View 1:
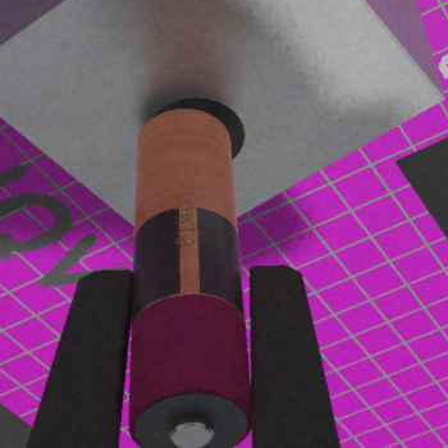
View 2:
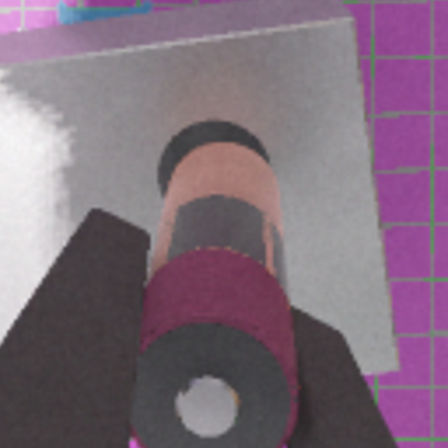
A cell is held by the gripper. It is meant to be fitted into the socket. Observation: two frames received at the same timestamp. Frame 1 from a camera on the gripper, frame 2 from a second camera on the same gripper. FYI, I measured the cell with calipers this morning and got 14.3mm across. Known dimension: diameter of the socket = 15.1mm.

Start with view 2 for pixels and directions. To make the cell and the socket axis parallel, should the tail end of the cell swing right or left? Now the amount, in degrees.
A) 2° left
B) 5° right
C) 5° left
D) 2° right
D
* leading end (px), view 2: (223, 194)
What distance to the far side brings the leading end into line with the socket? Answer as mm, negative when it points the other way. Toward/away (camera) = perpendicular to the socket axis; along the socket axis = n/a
-1.7
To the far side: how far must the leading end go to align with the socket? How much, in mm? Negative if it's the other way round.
-1.7
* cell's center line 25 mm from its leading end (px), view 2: (218, 272)
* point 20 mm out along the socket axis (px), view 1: (195, 228)
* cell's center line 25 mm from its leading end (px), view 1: (187, 265)
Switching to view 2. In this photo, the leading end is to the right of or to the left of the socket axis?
right
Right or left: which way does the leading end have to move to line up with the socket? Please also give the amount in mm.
1.2 mm left
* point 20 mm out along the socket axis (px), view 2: (214, 232)
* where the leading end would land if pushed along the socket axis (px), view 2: (223, 187)
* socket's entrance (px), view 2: (214, 175)
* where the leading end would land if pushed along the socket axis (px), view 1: (184, 132)
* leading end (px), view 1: (183, 143)
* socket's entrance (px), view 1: (196, 136)
